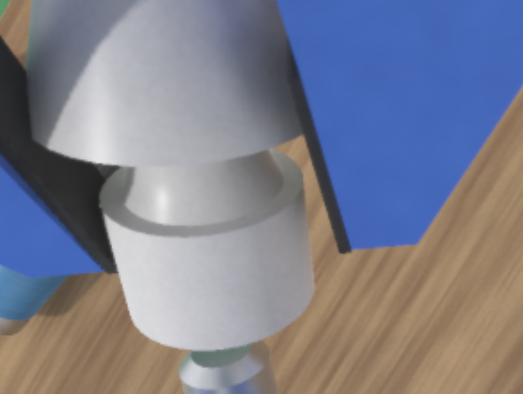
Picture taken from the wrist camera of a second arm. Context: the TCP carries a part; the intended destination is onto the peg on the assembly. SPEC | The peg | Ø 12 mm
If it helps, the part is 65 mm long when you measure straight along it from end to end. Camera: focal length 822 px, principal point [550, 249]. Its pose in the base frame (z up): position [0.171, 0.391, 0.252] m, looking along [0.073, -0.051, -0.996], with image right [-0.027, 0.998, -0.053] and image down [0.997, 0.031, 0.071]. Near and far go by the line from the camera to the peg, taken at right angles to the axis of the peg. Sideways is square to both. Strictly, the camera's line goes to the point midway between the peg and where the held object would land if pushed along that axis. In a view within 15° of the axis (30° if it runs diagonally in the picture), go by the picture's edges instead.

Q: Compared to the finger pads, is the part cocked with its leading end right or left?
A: left
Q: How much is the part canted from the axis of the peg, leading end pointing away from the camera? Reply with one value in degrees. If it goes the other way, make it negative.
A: 5
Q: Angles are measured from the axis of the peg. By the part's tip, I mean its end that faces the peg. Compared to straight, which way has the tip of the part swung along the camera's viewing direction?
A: Away from the camera
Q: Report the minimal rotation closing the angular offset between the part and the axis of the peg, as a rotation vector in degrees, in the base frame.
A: [2, -3, 4]
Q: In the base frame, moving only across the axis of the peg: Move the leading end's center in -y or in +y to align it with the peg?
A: -y
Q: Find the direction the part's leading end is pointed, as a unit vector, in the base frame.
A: [0.86, -0.08, -0.50]
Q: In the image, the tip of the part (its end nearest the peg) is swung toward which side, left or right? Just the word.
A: left
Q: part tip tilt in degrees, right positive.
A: -3
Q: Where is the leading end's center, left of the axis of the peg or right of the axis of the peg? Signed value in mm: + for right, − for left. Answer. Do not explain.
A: 2.1
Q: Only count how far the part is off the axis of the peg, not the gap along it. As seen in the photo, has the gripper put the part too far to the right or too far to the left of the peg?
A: It has put it too far to the right.
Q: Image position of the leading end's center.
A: [225, 294]
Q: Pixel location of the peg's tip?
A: [221, 349]
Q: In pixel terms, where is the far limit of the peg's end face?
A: [217, 333]
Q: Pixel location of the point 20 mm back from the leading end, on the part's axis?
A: [200, 160]
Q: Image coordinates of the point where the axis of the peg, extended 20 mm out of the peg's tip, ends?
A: [188, 222]
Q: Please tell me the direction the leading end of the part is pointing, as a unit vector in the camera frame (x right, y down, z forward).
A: [-0.08, 0.82, 0.57]
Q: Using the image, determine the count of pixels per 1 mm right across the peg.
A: 7.9
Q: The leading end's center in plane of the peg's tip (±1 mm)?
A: no
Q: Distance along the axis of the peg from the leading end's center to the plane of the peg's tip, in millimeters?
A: 9.0 mm
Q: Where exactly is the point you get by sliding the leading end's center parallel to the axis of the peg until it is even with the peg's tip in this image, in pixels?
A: [238, 348]
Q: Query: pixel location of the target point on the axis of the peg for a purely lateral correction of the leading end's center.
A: [207, 295]
